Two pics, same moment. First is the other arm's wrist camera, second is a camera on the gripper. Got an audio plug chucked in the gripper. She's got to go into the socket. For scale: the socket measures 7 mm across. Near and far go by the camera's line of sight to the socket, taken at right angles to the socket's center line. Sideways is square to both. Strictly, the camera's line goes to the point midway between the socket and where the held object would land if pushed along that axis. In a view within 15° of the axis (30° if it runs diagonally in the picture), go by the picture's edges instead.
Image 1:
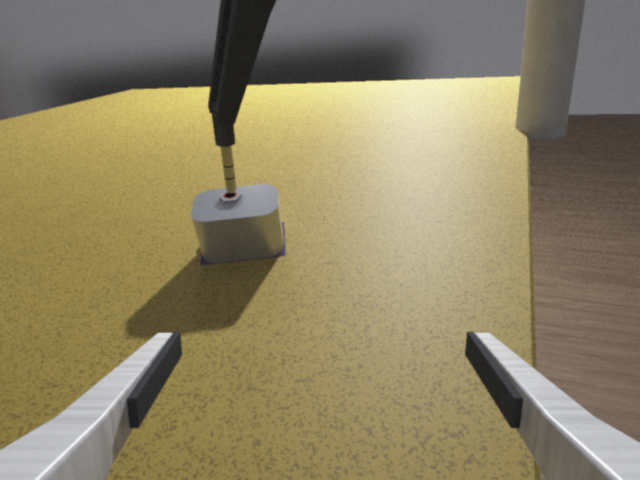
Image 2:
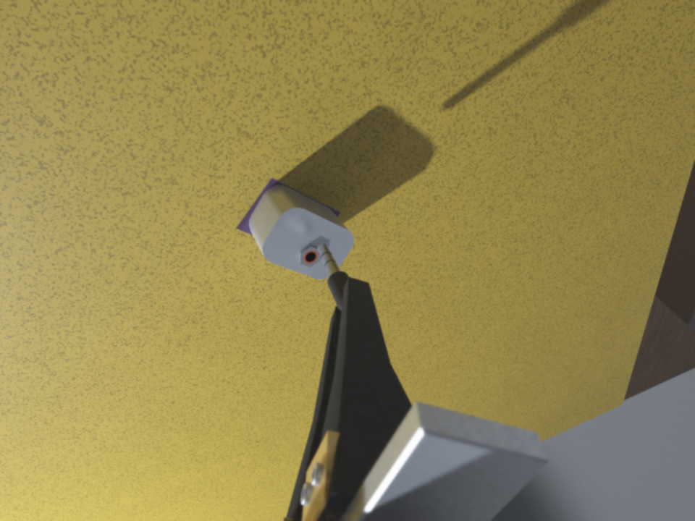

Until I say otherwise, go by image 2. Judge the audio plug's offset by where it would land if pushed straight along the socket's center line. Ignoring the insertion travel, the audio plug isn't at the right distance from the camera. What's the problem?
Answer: It's too close to the camera.

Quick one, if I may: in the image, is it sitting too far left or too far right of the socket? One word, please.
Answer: right

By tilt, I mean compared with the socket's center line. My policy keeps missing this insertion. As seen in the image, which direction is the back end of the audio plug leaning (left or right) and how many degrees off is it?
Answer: Left, 6.6 degrees
